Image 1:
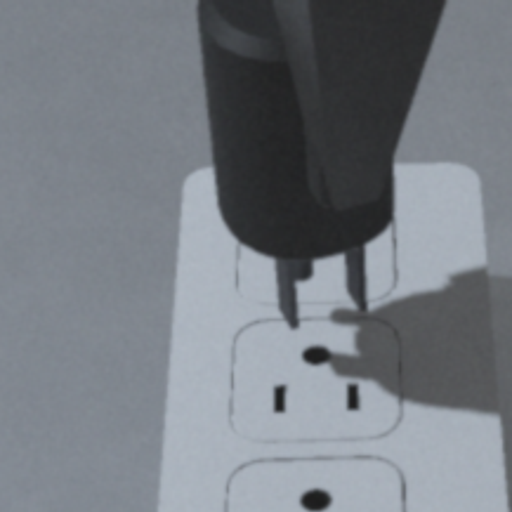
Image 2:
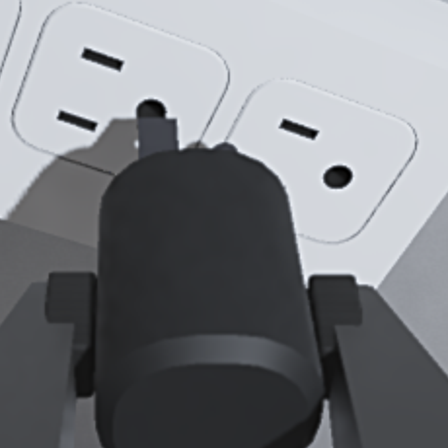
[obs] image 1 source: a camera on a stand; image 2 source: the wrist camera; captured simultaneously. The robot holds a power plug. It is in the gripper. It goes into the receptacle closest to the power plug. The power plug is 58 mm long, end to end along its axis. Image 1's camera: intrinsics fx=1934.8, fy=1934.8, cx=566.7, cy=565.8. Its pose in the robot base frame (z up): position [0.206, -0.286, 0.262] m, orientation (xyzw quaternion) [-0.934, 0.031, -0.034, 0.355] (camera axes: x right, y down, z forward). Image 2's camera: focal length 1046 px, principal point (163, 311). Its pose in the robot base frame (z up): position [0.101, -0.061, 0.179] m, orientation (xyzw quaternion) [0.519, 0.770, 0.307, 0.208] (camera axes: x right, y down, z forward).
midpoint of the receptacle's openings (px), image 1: (316, 377)
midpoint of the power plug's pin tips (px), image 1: (312, 294)
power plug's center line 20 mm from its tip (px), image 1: (306, 200)
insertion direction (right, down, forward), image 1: [-0.04, 0.66, 0.75]
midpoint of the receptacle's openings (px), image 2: (118, 101)
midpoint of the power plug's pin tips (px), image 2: (188, 152)
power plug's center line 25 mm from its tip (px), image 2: (196, 252)
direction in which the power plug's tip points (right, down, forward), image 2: [-0.03, -0.70, 0.71]
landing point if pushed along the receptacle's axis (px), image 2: (187, 123)
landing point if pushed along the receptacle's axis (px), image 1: (315, 330)
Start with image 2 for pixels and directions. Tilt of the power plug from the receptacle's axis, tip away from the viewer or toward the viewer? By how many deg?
toward, 0.9°
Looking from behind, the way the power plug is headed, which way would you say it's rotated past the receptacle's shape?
Counterclockwise.
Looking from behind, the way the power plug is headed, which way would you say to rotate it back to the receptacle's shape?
Clockwise.
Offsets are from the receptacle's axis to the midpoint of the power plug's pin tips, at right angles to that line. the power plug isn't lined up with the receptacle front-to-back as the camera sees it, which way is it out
back, away from the camera
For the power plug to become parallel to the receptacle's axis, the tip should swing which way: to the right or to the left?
right
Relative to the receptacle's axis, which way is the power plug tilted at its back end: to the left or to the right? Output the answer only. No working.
right
